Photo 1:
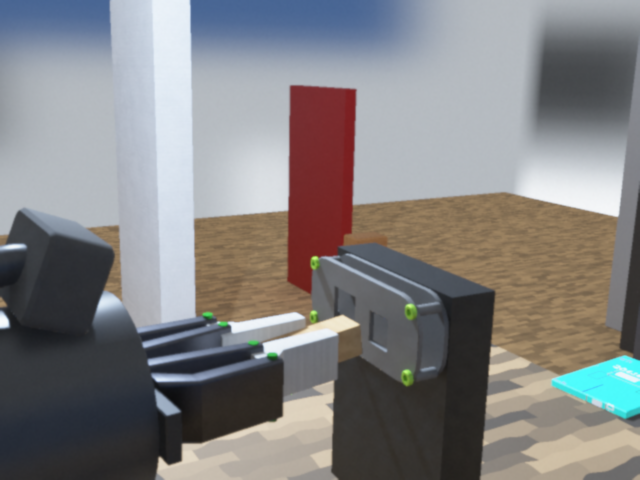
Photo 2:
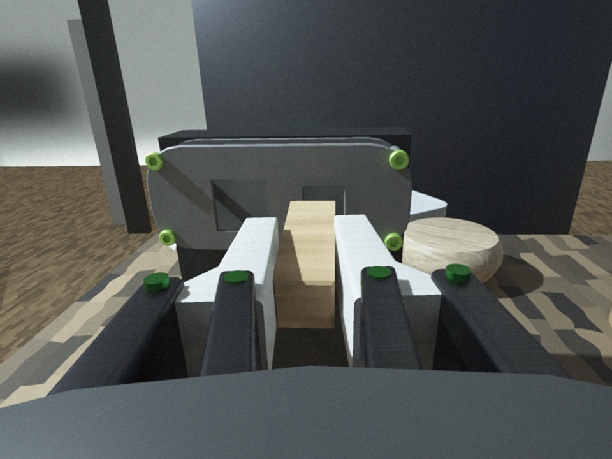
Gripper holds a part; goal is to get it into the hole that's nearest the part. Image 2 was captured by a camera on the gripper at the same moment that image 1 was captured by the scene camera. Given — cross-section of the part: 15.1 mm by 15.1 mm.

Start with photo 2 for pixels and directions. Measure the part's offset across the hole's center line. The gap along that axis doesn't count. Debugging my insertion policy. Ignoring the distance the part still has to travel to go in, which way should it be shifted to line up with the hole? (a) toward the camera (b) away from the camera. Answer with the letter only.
a

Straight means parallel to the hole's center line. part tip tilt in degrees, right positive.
-4

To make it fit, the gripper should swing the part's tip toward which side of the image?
Right

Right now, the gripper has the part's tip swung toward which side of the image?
Left

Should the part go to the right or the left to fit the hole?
It should go to the right.

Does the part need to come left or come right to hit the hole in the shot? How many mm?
Right, 2.6 mm

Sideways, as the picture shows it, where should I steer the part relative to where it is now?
Further right

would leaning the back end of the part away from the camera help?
no

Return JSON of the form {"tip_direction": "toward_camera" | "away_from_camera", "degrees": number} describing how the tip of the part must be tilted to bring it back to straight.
{"tip_direction": "away_from_camera", "degrees": 7}

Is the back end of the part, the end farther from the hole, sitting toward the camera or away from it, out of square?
Away from it
